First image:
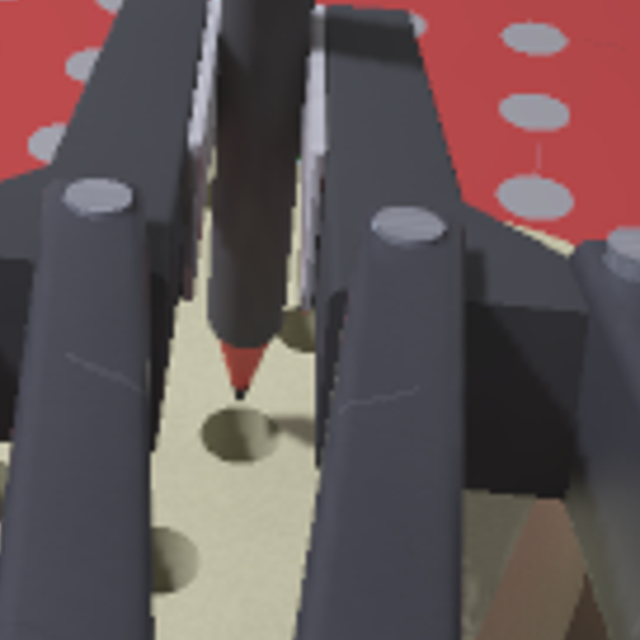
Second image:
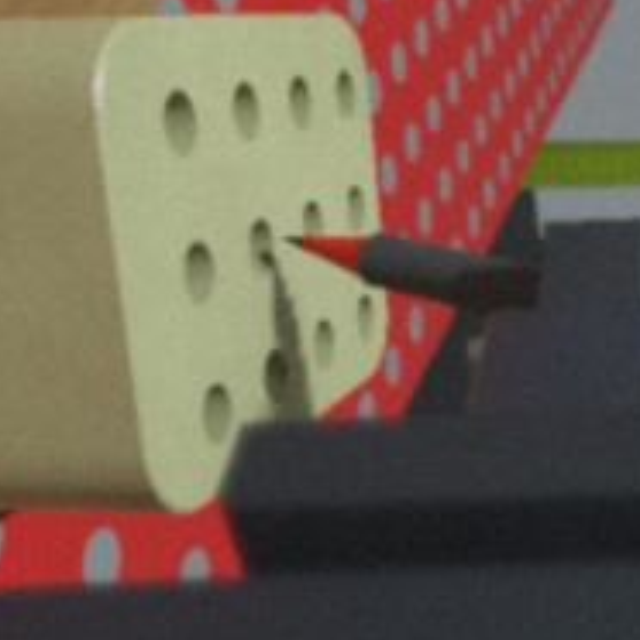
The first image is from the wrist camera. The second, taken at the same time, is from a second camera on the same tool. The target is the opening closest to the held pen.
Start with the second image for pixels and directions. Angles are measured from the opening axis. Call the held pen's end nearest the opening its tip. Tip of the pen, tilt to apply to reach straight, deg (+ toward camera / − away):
14°
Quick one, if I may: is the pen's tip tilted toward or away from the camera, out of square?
Away
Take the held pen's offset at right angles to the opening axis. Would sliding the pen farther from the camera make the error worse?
Yes
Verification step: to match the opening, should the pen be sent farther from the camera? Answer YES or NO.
NO
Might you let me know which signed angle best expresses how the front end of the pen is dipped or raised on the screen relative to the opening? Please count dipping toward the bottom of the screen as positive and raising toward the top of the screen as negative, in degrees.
-11°
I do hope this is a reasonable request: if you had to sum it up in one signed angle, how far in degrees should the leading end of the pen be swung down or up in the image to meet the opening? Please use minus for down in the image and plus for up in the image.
-11°
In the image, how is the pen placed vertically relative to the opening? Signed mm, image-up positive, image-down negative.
+1.4 mm
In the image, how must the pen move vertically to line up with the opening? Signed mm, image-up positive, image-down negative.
-1.4 mm
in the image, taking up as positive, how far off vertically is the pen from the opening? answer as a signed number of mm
+1.4 mm
